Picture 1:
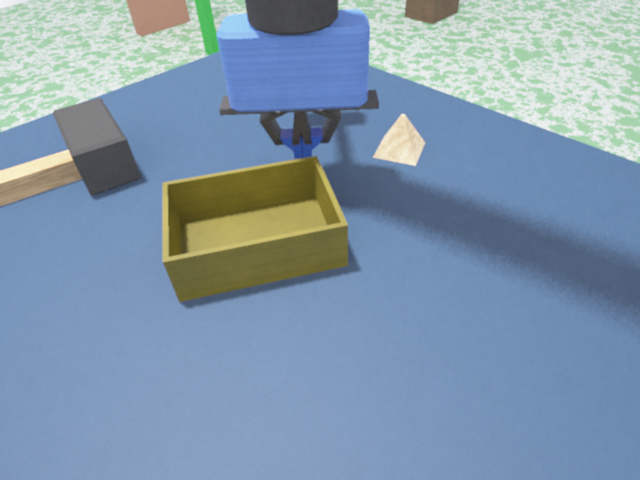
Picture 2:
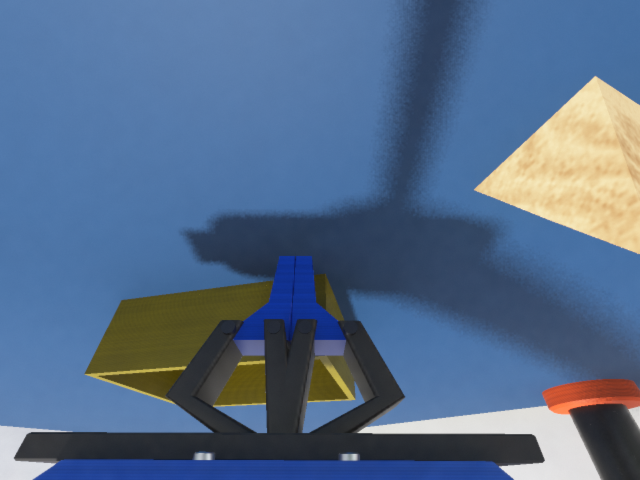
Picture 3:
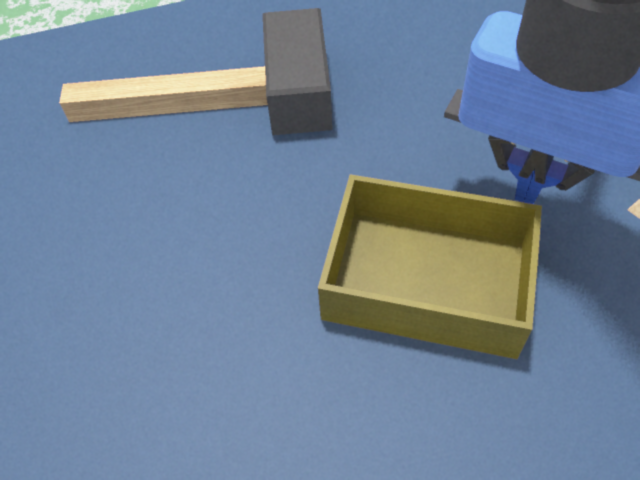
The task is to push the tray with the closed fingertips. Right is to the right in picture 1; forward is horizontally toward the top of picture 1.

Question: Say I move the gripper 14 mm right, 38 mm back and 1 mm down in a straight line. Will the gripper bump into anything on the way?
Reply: Yes.
